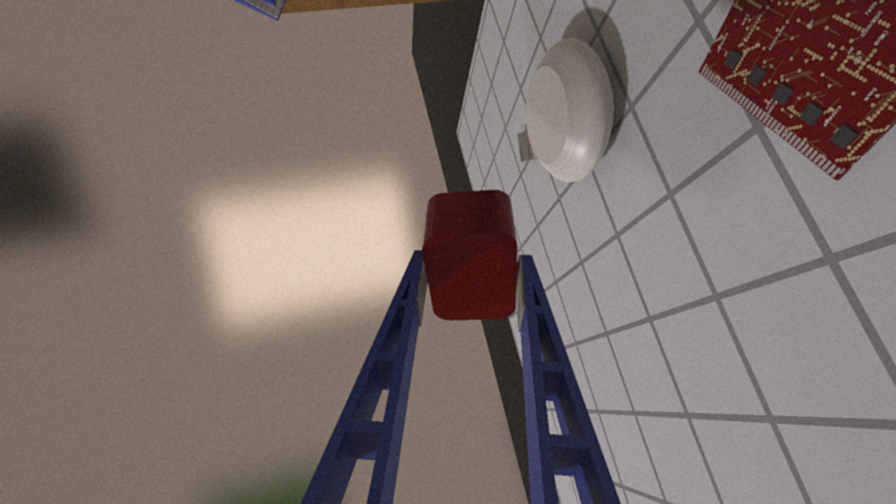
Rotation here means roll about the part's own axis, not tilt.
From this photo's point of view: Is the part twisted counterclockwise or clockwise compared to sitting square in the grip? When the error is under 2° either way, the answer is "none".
counterclockwise
